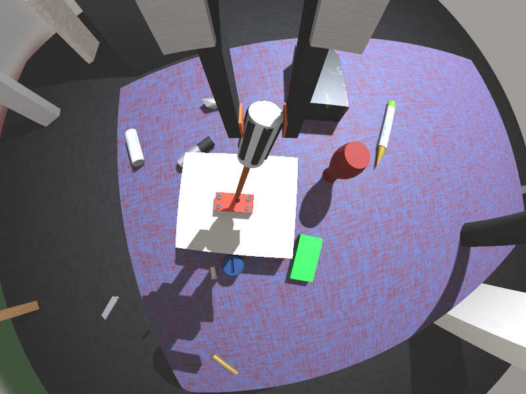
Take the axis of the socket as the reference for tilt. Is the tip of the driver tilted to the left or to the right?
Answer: The tip is tilted to the left.
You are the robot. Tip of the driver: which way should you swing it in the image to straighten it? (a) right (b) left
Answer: a
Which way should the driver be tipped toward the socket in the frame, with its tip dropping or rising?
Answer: rising
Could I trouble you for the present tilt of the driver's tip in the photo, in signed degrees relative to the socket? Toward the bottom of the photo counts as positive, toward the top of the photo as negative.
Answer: +16°
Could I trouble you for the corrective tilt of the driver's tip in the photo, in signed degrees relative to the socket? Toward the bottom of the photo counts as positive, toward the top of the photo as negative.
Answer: -16°
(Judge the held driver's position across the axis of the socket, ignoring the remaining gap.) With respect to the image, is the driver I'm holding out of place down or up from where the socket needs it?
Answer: up
